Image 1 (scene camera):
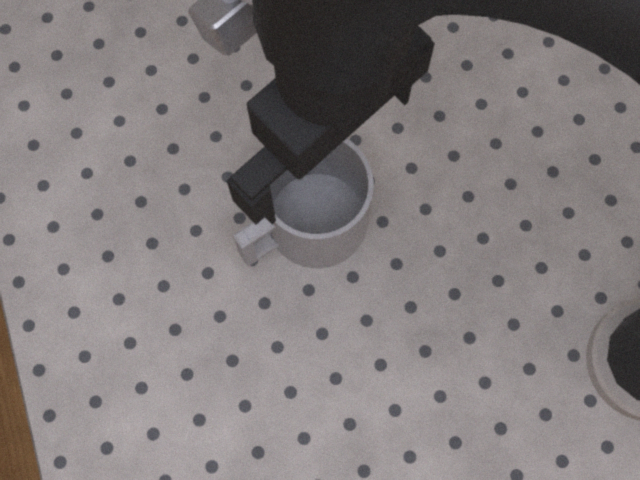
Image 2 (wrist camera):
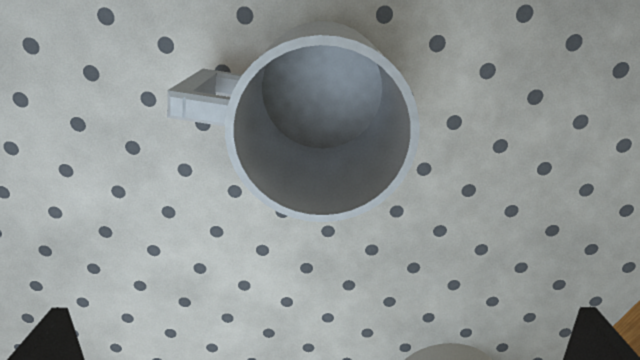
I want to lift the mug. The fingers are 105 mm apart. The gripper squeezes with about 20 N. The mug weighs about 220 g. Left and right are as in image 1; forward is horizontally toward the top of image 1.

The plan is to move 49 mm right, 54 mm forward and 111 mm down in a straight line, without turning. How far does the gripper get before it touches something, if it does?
All the way
